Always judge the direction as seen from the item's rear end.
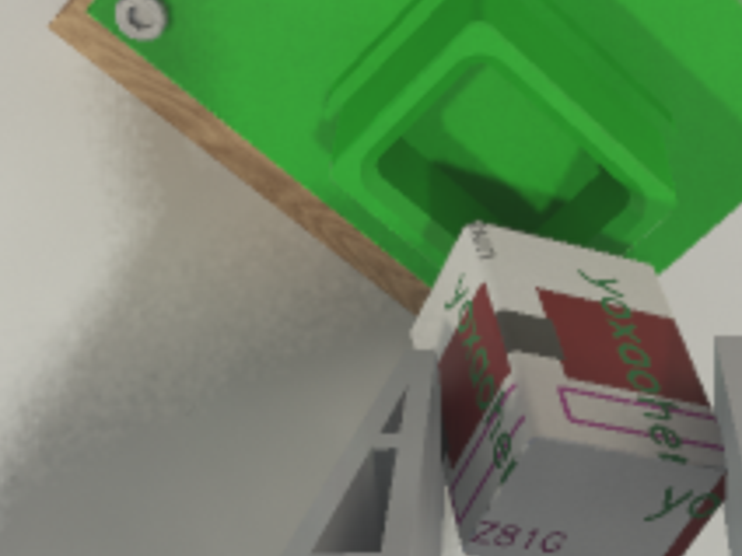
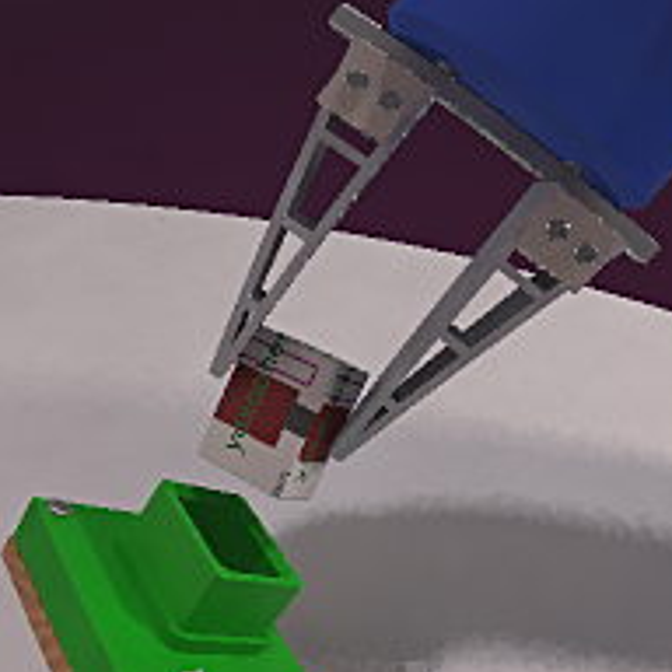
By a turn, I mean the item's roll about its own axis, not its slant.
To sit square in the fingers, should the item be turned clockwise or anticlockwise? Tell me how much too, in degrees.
anticlockwise, 28.6°
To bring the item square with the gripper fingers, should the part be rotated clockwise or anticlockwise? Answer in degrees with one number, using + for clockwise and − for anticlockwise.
-28.6
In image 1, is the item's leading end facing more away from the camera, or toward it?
away
